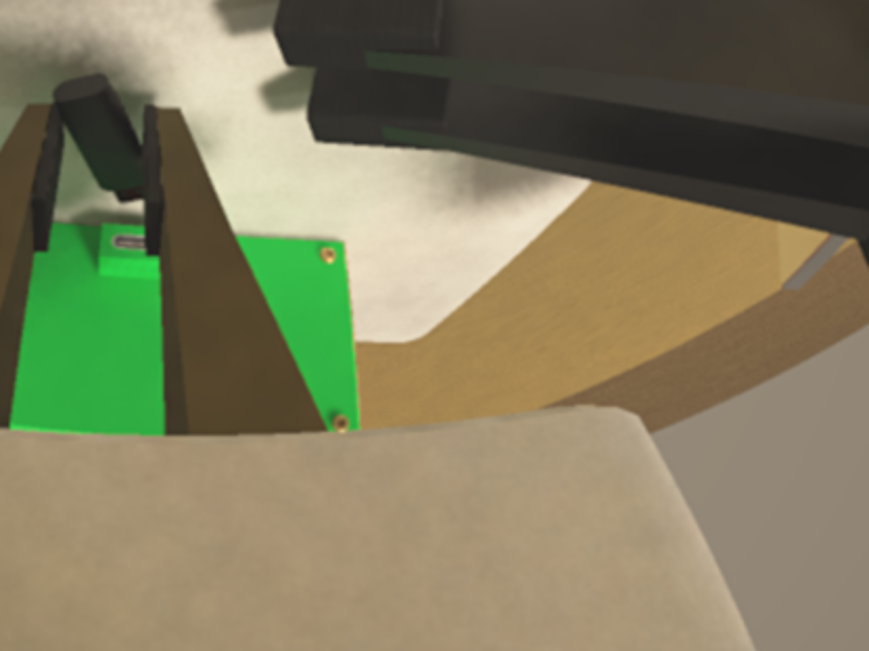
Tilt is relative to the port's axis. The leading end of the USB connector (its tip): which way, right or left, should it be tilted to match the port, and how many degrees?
Left, 21°

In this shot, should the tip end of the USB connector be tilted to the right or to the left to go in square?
It should be tilted to the left.

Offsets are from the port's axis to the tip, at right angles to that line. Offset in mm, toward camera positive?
1.4 mm

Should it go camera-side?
No.

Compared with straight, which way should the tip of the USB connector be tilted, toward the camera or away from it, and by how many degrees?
Away from the camera, 4°

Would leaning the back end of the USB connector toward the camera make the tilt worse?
No

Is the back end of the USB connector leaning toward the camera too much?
No
